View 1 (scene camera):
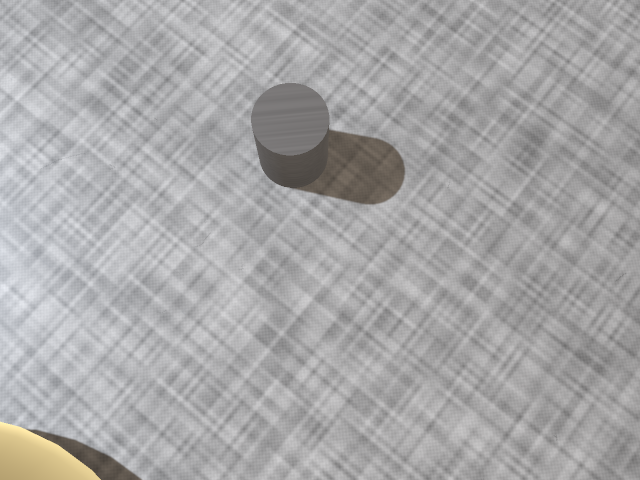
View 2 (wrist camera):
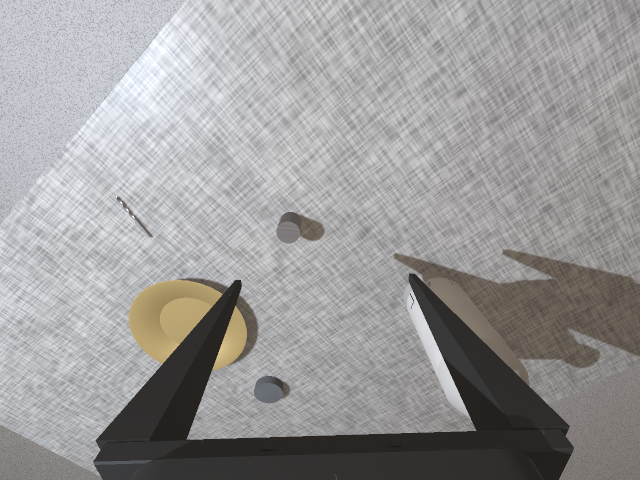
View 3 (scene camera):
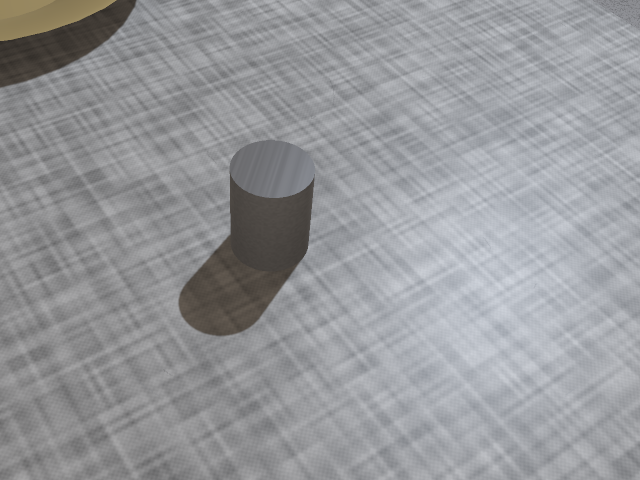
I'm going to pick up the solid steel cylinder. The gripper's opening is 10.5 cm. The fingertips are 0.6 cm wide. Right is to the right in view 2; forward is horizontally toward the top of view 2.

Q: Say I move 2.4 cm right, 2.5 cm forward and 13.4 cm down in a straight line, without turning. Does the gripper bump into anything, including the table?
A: No.
